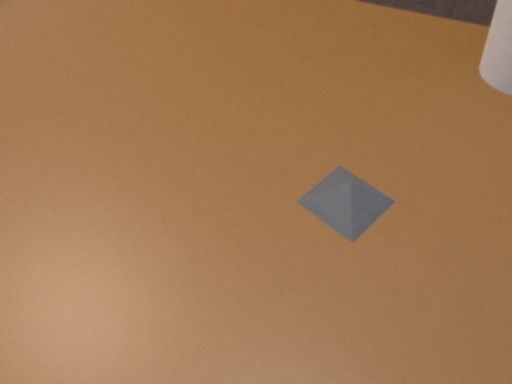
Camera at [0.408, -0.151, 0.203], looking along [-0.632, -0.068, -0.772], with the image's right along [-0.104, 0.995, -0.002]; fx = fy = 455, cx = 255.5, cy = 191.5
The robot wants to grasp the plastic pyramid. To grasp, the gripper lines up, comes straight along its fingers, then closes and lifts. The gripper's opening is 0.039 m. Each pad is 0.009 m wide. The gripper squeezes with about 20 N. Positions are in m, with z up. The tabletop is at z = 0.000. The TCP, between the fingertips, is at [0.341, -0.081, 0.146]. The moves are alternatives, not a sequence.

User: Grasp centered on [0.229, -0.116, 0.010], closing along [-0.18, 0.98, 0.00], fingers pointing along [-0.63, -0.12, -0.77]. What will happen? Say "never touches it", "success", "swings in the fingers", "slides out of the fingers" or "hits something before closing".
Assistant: slides out of the fingers

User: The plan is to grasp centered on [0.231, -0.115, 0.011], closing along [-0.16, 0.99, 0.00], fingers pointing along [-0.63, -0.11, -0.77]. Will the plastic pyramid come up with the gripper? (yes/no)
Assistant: no
